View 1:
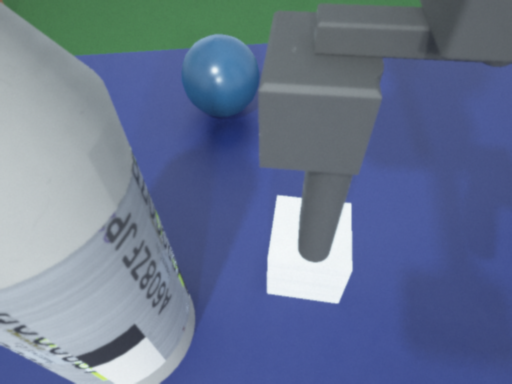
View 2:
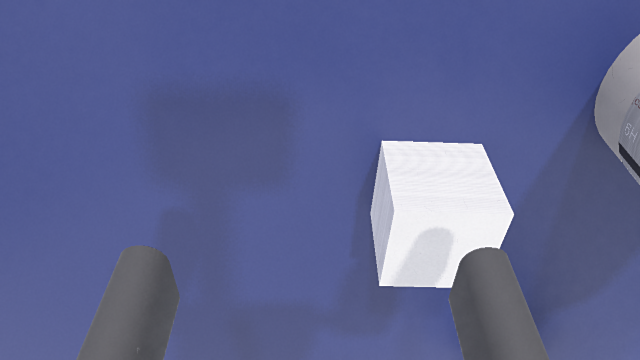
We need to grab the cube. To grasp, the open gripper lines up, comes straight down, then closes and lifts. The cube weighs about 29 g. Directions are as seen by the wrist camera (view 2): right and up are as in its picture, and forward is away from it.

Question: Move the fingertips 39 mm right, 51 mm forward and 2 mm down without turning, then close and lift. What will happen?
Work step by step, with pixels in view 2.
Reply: Open fingertips: [336, 252] and [524, 253]
Their height above the table: 16 mm
Way in: clear.
The fingers overlap it by 16 mm from their tips.
Width at the pads: 31 mm
Once gripped, the pads press on it head-on.
Weight: about 29 g
Center of mass: [431, 213], 14 mm horizontally from the middle of where it's gripped
The pads can hold that.
Answer: It's held firmly, and lifts cleanly.
